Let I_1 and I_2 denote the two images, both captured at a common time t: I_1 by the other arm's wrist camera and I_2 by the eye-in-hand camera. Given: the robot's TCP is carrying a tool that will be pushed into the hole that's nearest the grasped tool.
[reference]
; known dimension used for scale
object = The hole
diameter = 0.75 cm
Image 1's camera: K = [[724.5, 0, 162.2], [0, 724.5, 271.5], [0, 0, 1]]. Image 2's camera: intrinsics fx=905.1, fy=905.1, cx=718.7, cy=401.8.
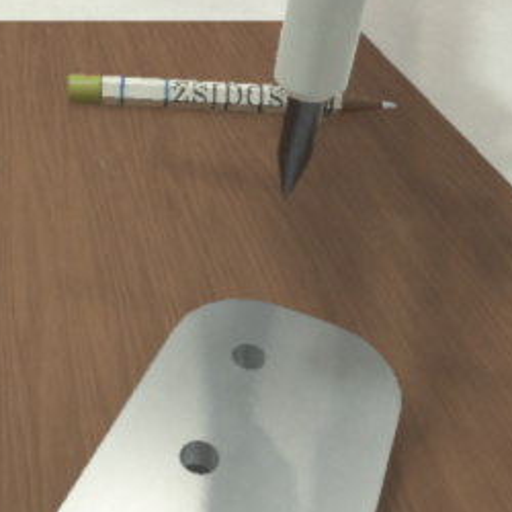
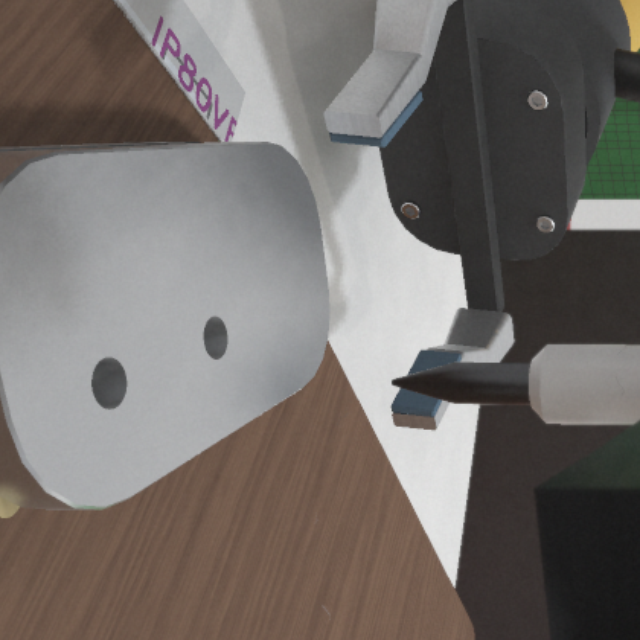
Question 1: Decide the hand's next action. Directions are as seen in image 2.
It's lined up and straight, so push it straight in.
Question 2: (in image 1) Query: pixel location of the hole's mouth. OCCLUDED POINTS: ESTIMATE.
(249, 356)
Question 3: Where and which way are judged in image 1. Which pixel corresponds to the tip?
(284, 198)
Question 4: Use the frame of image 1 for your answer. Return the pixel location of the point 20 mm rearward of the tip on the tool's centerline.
(307, 92)
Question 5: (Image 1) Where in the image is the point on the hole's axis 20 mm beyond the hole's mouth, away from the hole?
(264, 285)
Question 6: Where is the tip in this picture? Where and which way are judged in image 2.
(392, 382)
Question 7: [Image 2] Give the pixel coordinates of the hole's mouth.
(109, 383)
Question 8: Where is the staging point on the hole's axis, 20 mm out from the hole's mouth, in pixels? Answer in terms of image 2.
(250, 383)
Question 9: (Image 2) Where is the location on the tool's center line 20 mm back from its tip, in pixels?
(533, 383)
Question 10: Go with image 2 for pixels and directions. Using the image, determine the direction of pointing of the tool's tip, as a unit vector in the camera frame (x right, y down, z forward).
[-1.00, -0.01, 0.01]
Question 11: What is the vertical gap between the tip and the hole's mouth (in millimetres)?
40.3
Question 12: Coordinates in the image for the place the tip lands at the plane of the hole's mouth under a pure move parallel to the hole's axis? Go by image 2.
(109, 381)
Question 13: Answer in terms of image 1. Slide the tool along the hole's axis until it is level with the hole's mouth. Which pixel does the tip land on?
(250, 357)
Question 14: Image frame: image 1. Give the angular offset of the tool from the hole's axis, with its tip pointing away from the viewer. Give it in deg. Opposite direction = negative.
-1
